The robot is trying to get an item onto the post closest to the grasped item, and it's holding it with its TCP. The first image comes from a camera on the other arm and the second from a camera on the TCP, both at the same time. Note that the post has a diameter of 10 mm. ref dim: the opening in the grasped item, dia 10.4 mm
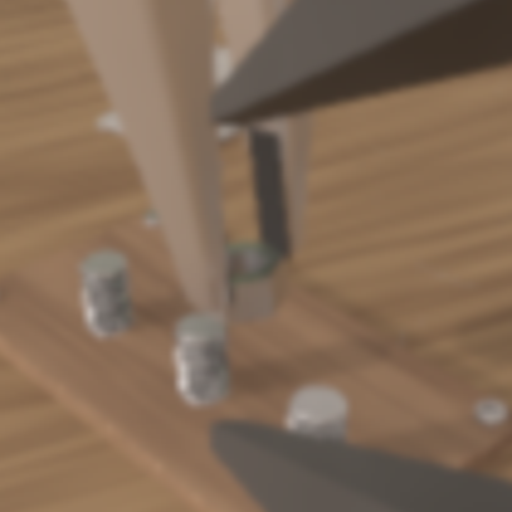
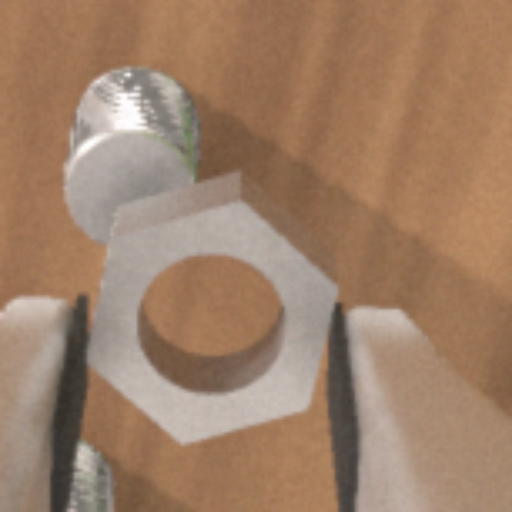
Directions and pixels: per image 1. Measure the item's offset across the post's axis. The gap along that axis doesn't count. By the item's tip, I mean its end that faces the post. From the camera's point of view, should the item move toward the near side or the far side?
Toward the near side.
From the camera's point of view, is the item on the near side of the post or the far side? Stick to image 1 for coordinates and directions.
The far side.
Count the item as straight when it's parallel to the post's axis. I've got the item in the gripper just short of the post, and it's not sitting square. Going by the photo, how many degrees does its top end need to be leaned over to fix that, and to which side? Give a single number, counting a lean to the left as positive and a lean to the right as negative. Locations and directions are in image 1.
-4°
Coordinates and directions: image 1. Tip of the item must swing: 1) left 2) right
1
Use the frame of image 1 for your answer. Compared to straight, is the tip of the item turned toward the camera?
Yes
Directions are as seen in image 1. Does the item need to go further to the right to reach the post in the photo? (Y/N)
N
